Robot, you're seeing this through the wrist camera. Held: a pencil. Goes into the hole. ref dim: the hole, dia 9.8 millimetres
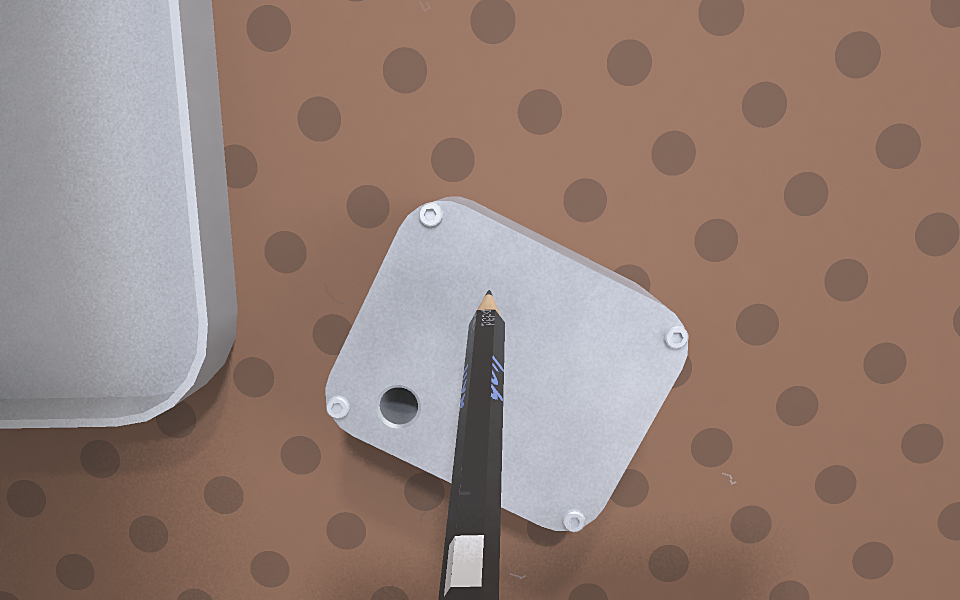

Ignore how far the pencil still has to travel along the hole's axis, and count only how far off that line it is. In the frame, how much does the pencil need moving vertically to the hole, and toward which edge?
31.8 mm, toward the bottom edge

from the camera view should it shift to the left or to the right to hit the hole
to the left

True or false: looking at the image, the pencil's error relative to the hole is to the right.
True

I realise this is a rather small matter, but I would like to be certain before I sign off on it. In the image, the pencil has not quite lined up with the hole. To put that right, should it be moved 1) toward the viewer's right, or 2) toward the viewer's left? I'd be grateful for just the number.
2

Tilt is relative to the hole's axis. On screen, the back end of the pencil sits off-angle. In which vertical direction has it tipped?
Down
